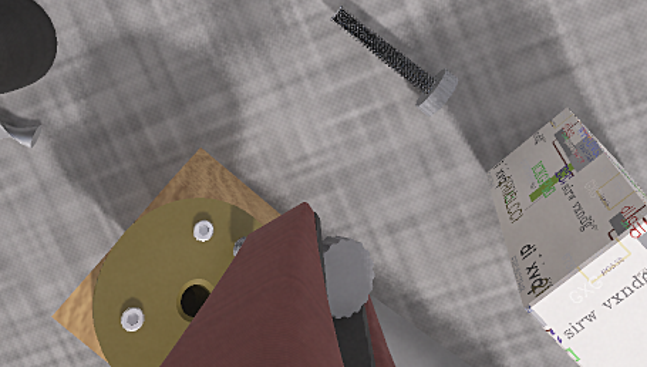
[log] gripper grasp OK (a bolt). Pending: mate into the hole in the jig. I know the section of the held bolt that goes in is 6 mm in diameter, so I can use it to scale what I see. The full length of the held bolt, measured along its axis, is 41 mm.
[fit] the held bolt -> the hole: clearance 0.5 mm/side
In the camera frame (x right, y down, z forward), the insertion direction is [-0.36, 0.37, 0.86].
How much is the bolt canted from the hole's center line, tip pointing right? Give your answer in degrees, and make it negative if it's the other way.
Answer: -17

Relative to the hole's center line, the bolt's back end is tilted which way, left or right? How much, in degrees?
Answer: right, 17 degrees

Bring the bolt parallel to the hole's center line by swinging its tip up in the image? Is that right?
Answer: no

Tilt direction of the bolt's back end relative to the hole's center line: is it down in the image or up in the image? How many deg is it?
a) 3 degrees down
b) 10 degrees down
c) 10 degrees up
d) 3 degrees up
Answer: b

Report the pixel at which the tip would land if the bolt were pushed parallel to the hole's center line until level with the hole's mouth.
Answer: (241, 249)

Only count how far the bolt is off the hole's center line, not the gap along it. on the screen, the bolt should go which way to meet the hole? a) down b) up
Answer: a

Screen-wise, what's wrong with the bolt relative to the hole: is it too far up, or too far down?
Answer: It's too far up on the screen.

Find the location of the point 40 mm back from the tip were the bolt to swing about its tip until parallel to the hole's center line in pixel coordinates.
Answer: (289, 235)

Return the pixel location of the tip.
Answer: (243, 249)

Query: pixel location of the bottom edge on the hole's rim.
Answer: (195, 317)

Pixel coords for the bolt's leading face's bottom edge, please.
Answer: (241, 261)

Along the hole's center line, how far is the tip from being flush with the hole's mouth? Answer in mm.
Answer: Can't tell exactly when looking along the axis: probably 0 to 14 mm. A look from the side would settle it.

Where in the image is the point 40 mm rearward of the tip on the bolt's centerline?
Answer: (343, 277)

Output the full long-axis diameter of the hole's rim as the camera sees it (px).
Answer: 34 px

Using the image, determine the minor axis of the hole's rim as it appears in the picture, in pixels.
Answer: 30 px

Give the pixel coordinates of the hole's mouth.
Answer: (196, 300)

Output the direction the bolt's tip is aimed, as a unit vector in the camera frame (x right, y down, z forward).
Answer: [-0.61, 0.14, 0.78]

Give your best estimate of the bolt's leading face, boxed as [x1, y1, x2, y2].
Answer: [232, 236, 254, 261]
